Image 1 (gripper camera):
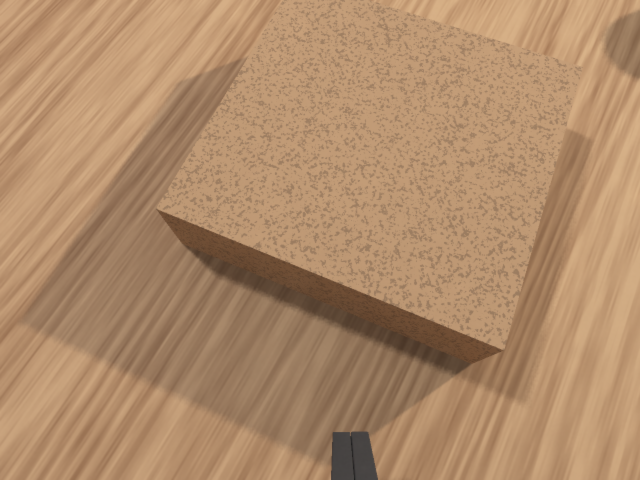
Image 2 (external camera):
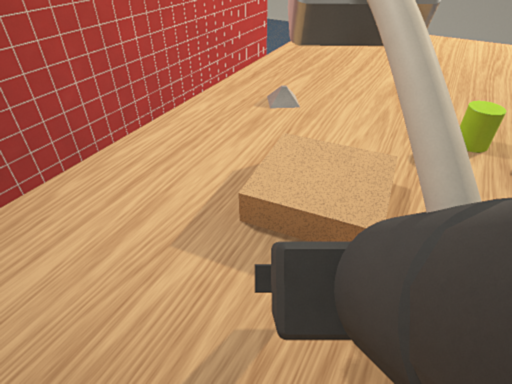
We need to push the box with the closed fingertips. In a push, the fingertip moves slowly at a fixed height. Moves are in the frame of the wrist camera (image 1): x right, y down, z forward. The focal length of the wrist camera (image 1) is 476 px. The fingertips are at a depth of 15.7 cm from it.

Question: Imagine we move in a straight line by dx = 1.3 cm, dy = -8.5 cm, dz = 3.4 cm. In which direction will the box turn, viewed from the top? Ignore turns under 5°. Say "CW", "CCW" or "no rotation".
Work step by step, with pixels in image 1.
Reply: The push goes from [349, 453] to [378, 203].
In image 1, it goes mostly up.
The center of mass is at [378, 157]. Projected to the push's height, it's at [381, 139].
The push's line passes through the center of mass.
Pushing up, through the center of mass, slides it with almost no turn.
Answer: no rotation
